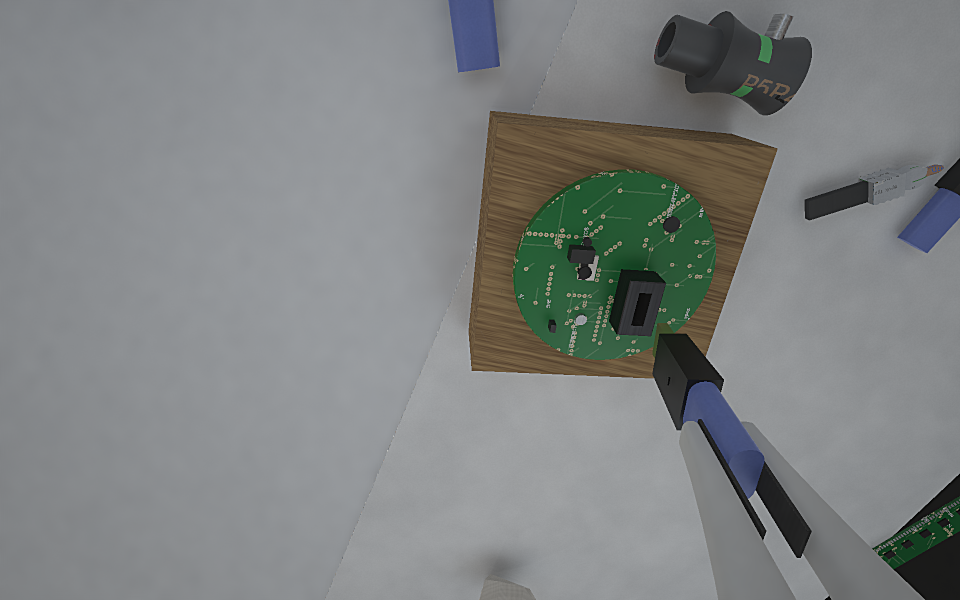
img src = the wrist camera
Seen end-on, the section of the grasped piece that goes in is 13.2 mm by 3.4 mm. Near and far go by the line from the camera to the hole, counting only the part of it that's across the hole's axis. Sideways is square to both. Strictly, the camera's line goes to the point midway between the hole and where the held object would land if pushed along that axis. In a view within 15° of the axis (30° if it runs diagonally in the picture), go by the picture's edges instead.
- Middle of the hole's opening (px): [641, 309]
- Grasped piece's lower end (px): [659, 338]
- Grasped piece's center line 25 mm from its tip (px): [683, 377]
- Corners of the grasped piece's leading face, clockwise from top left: [657, 322], [666, 322], [661, 352], [652, 352]
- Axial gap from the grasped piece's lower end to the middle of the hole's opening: 23.7 mm
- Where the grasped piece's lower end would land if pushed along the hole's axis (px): [637, 307]

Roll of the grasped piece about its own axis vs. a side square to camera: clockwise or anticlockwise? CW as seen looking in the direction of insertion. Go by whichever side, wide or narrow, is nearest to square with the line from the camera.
Clockwise

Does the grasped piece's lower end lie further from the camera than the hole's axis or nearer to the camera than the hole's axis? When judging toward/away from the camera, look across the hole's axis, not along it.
Nearer

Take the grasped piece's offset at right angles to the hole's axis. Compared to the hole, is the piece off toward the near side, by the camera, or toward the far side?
Toward the near side, 2.0 mm.

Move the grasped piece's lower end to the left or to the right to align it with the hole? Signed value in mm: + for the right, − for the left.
0.8

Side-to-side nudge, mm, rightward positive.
0.8 mm

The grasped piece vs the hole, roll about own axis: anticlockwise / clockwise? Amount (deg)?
Anticlockwise, 6°

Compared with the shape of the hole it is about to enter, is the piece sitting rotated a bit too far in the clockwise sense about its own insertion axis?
No

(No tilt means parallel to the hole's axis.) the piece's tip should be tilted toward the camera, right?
yes

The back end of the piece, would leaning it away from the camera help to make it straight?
Yes

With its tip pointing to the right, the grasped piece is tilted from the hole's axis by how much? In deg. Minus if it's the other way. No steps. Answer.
3
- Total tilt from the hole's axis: 4°
